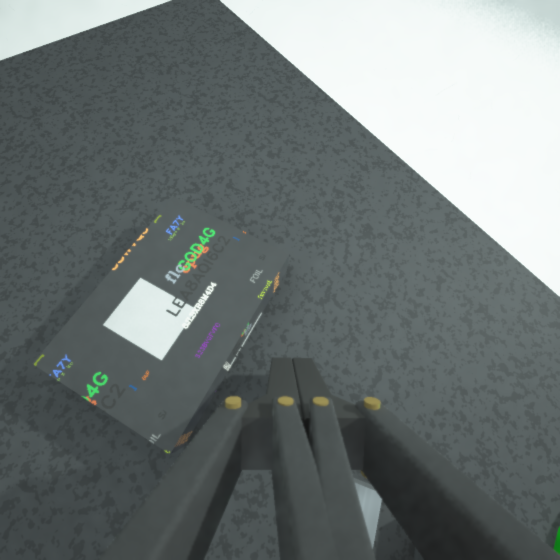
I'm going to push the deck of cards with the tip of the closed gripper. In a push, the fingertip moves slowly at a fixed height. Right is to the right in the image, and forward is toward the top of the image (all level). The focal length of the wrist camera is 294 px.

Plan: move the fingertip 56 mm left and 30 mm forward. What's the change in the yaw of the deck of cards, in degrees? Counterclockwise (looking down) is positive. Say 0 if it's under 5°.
0

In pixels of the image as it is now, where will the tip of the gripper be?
[172, 308]
